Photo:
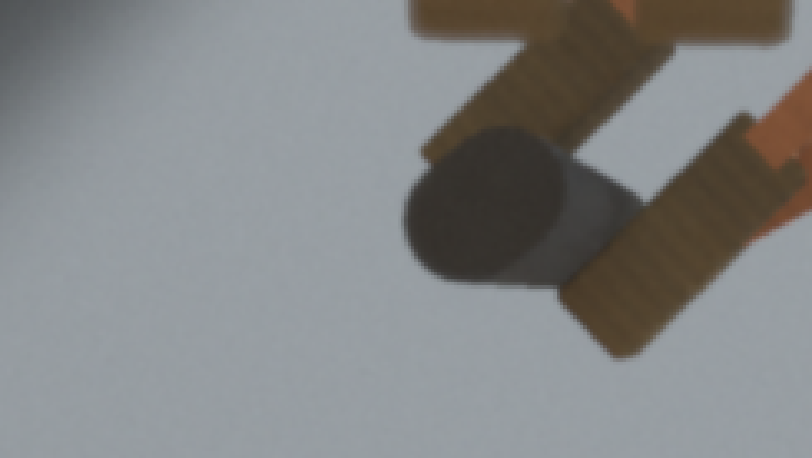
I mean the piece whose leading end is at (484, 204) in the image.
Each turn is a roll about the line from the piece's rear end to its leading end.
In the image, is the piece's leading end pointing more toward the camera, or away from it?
toward
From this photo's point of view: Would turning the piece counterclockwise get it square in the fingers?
yes
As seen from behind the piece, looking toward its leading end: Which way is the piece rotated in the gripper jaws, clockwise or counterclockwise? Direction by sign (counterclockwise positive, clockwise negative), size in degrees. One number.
6.2
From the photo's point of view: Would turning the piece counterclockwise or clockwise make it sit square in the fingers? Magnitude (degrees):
counterclockwise, 6.2 deg
